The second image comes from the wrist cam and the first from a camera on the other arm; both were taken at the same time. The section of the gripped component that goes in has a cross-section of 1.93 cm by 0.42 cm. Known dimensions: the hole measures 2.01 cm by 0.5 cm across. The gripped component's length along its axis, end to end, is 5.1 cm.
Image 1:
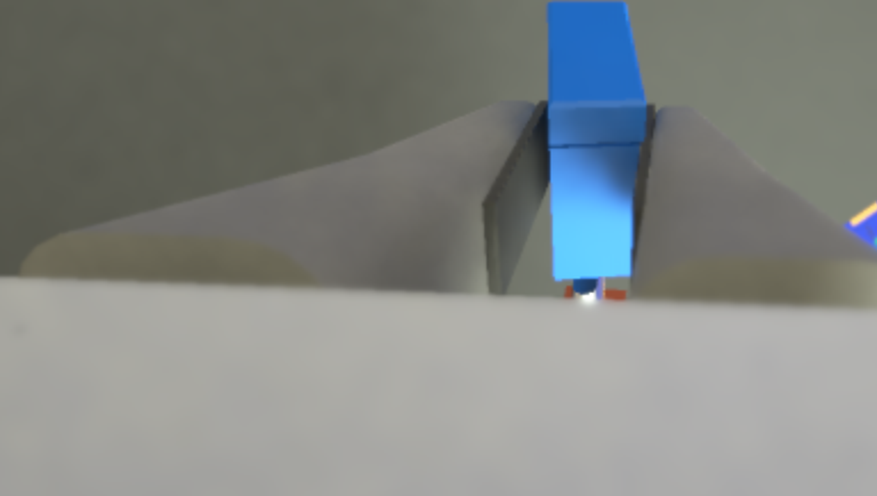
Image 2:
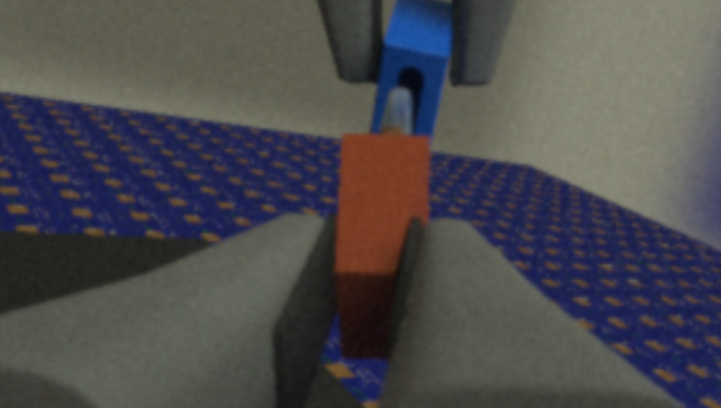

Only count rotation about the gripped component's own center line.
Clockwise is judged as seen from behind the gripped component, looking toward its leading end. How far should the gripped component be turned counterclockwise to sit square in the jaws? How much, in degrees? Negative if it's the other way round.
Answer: 0

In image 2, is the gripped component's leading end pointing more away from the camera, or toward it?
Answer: away

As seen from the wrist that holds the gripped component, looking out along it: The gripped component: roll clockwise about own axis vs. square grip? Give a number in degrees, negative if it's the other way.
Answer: 0

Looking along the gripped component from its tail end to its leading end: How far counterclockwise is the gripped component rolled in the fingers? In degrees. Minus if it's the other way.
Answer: 0
